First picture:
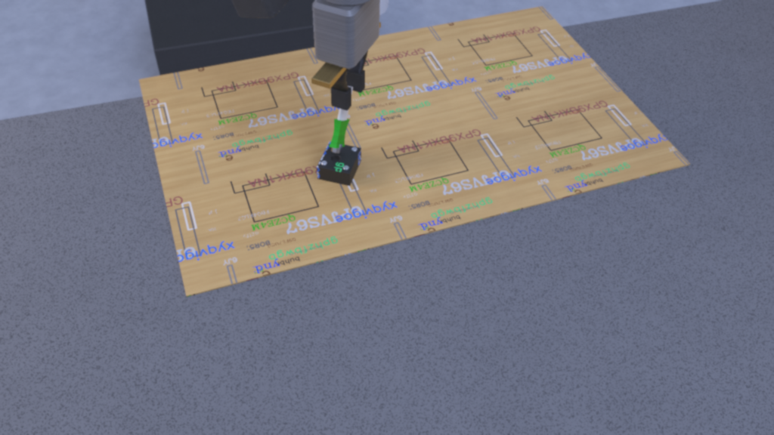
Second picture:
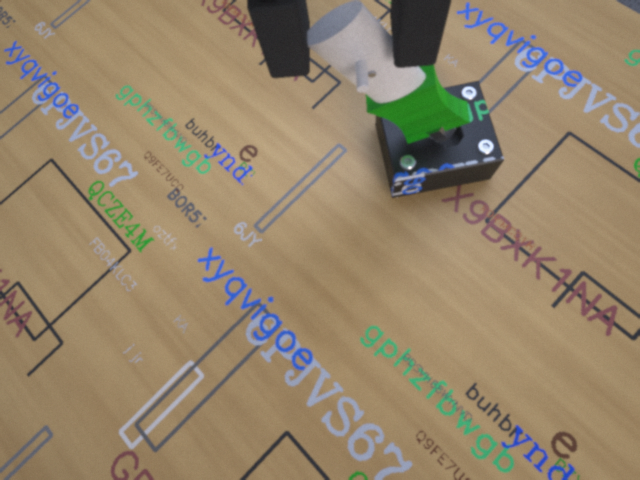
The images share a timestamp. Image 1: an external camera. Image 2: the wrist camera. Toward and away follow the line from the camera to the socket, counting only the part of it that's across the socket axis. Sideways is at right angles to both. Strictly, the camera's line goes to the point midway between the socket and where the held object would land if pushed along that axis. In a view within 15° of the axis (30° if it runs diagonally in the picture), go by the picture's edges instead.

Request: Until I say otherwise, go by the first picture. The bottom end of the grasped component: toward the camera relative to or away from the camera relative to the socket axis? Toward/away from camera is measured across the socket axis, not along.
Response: Away
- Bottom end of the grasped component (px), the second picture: (442, 129)
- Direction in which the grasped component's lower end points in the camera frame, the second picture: [0.62, 0.16, 0.76]
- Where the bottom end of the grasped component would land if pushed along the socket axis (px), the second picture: (440, 137)
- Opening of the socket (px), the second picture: (448, 133)

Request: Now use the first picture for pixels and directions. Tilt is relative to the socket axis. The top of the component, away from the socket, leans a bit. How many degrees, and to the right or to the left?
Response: 12° to the right
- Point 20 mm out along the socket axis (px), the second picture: (462, 100)
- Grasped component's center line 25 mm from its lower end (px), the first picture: (340, 126)
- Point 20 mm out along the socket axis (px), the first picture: (335, 142)
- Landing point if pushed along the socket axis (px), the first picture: (336, 155)
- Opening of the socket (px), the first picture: (335, 158)
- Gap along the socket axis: 5 mm
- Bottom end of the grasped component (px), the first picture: (335, 152)

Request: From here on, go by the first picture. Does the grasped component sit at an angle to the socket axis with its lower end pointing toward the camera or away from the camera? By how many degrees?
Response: Toward, 31°

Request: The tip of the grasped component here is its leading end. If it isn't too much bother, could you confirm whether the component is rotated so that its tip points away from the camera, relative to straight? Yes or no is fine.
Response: No
